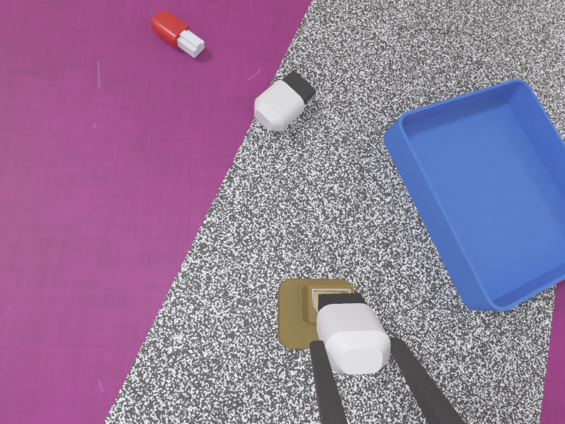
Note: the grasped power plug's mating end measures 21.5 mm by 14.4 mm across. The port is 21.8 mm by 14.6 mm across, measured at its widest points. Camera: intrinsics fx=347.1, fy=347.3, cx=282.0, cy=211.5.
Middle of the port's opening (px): [331, 303]
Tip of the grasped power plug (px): [338, 306]
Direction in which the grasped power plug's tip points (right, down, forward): [-0.06, -0.25, 0.97]
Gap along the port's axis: 21.2 mm
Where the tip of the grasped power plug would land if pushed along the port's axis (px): [326, 306]
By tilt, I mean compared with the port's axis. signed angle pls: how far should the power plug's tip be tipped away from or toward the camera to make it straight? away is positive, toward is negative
-8°
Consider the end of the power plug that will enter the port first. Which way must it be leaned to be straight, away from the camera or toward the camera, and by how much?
Toward the camera, 8°
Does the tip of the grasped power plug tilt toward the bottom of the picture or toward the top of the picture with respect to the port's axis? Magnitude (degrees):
Up, 30°
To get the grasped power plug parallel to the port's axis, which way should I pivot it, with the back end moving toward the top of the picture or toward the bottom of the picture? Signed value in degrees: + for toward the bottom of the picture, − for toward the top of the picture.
-30
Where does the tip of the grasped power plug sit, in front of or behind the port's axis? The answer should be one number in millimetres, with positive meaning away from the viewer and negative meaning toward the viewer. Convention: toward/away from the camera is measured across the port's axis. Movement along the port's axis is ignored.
-3.7
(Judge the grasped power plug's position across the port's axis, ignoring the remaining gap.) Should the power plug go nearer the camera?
No
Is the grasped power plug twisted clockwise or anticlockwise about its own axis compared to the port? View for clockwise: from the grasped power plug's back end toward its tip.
Anticlockwise
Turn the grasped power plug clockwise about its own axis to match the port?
Yes
